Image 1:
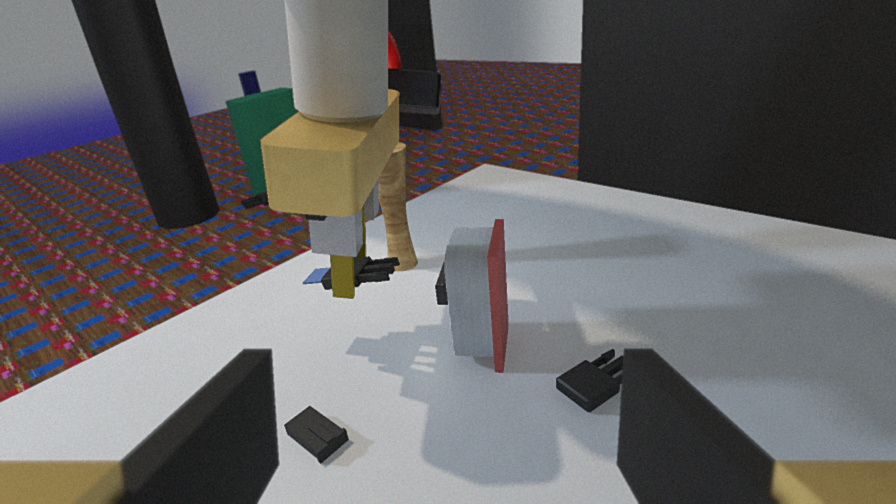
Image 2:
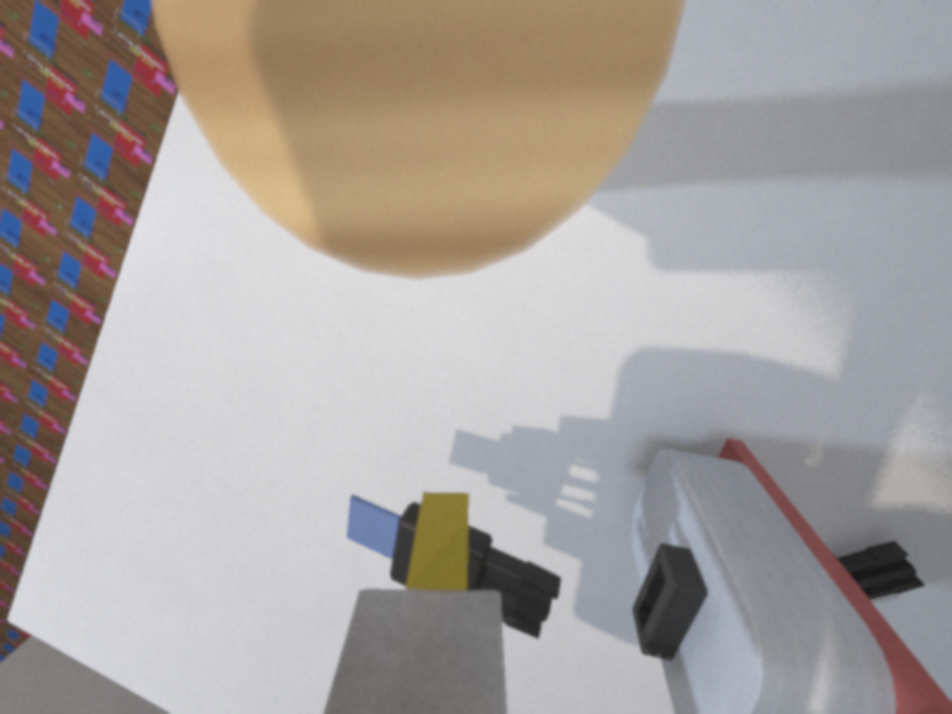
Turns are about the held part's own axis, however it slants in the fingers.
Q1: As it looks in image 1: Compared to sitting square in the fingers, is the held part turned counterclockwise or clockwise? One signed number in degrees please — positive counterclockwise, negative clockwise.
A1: -1
